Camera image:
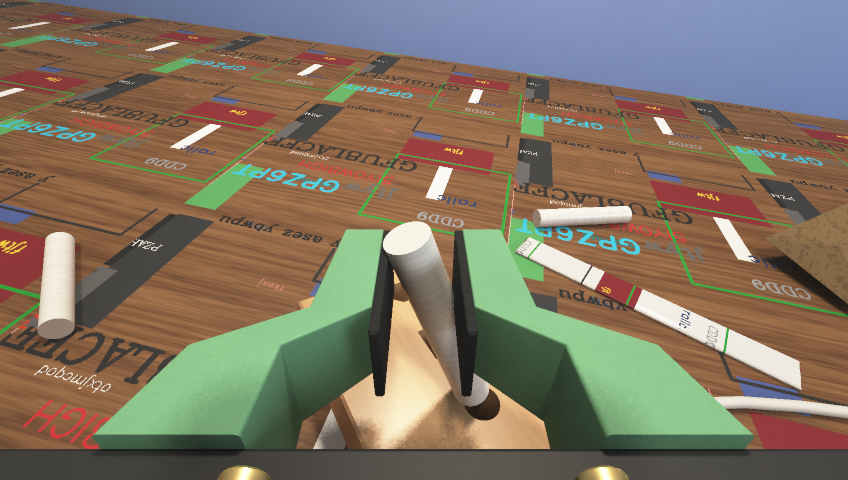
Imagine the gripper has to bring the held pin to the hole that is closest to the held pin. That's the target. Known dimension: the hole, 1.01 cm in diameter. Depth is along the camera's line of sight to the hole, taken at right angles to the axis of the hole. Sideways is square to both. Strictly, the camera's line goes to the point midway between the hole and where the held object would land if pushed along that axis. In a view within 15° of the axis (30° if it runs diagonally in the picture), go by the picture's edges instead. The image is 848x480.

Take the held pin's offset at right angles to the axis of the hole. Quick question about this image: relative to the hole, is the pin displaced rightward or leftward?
It's displaced leftward.

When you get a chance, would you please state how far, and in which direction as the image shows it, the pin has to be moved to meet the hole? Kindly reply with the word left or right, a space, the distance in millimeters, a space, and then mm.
right 3.6 mm

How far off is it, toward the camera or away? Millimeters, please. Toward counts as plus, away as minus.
-1.4 mm

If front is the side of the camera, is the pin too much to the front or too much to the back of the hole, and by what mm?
Too much to the back, 1.4 mm.

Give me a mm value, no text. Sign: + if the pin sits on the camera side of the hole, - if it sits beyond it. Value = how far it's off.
-1.4

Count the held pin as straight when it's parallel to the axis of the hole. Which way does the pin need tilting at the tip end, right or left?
Left
